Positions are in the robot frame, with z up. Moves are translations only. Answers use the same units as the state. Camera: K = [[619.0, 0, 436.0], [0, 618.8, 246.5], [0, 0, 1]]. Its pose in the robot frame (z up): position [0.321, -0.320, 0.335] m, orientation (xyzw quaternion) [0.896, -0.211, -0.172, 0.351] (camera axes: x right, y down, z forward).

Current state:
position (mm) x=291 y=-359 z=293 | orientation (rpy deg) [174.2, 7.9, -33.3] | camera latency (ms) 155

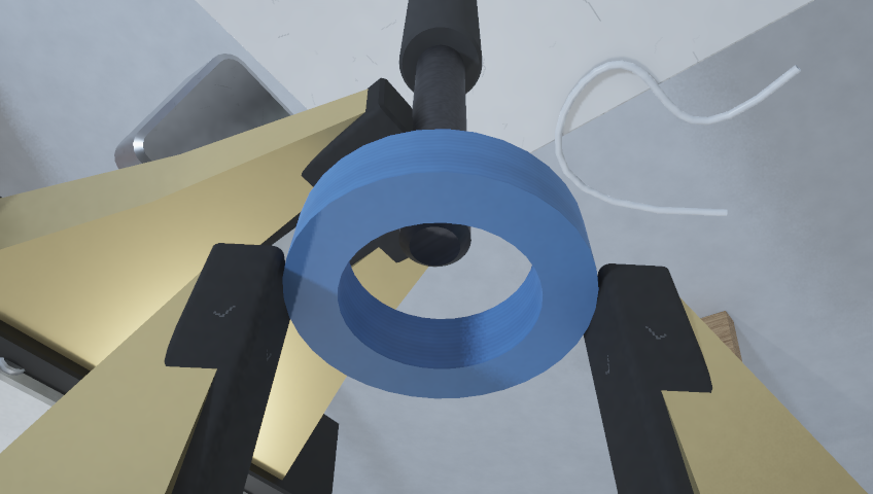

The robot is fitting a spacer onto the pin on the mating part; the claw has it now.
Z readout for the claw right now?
293

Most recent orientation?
[174.2, 7.9, -33.3]

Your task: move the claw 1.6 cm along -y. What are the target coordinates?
x=291 y=-375 z=293
